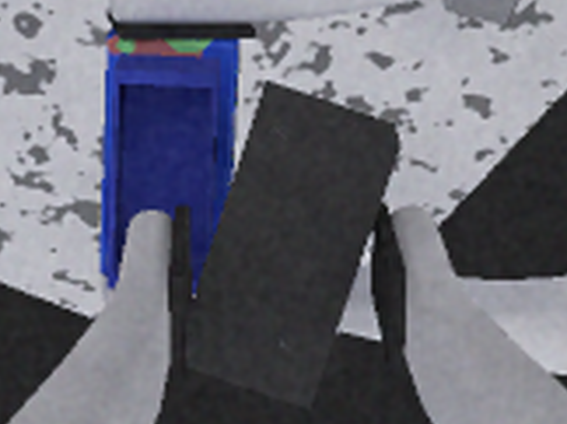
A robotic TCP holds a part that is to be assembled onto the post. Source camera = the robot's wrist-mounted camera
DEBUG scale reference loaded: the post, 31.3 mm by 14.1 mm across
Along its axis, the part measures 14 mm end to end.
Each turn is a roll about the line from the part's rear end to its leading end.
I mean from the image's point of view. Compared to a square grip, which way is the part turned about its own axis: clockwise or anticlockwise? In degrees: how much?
clockwise, 19 degrees

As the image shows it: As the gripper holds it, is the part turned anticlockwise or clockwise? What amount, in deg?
clockwise, 19 degrees

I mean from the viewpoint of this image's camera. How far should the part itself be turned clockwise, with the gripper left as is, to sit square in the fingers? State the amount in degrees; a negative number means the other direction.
-19

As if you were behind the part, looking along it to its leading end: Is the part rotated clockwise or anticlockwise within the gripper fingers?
clockwise

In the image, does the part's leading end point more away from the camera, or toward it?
away
